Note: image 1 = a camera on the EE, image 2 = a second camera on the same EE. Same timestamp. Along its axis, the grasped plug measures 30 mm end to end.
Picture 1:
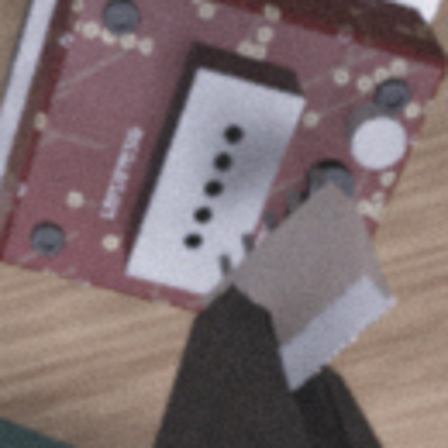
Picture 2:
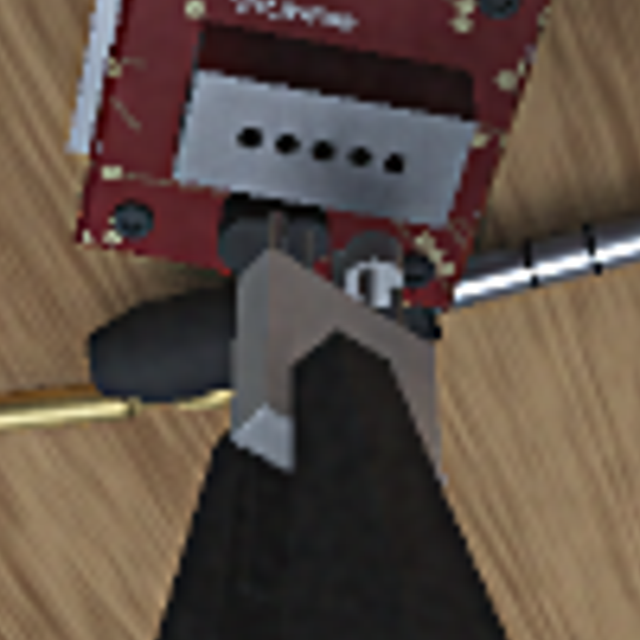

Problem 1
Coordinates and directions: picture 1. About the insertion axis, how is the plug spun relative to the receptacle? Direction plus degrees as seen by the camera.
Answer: CW 25.9°

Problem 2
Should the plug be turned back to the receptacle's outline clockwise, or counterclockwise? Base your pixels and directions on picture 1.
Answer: counterclockwise

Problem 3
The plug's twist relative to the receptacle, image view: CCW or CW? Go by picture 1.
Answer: CW

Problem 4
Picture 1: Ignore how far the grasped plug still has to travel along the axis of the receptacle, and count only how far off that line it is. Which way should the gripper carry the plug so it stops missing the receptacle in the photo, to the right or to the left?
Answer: It should carry it to the left.
